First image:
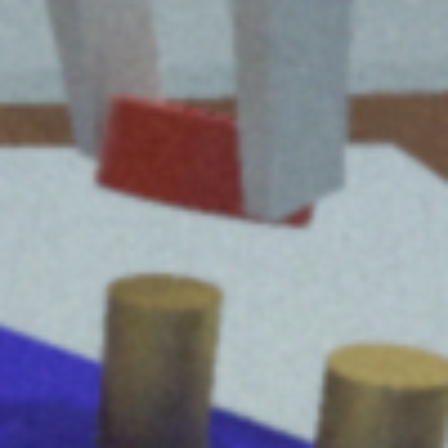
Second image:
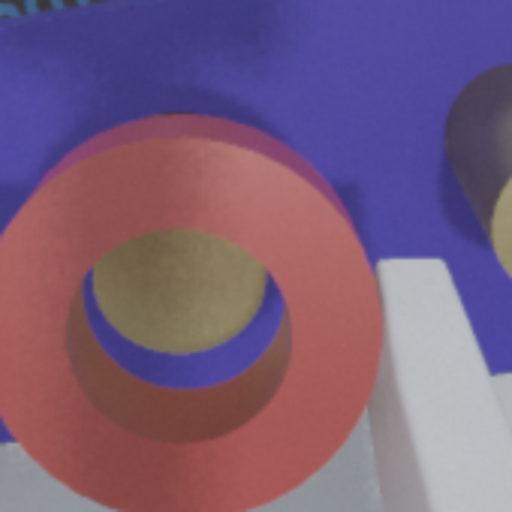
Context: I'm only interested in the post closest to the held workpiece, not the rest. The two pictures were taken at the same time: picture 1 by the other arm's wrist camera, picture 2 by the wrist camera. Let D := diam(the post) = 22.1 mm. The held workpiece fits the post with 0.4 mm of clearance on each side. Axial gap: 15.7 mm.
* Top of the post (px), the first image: (164, 290)
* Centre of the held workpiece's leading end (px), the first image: (201, 204)
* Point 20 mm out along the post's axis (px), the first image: (174, 184)
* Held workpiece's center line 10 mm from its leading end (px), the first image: (213, 149)
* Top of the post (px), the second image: (179, 279)
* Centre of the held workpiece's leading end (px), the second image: (184, 294)
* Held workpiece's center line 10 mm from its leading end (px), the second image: (180, 321)
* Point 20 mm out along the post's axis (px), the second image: (180, 363)
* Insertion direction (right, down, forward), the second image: [0.00, -0.42, 0.91]
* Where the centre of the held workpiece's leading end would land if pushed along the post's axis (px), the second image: (183, 233)
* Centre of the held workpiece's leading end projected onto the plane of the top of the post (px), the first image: (193, 286)

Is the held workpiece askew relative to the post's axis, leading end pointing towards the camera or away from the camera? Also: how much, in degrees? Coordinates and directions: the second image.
12 deg away

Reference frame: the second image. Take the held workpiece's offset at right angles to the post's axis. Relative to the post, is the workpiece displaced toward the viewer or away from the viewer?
Toward the viewer

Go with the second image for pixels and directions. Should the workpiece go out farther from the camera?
Yes

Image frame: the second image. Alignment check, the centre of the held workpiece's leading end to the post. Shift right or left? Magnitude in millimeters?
1 mm left

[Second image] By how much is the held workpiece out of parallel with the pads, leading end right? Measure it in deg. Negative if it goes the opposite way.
2

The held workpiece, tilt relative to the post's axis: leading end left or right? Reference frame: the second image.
Right

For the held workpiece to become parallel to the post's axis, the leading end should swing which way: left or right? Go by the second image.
Left

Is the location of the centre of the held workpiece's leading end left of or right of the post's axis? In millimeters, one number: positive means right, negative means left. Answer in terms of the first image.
5
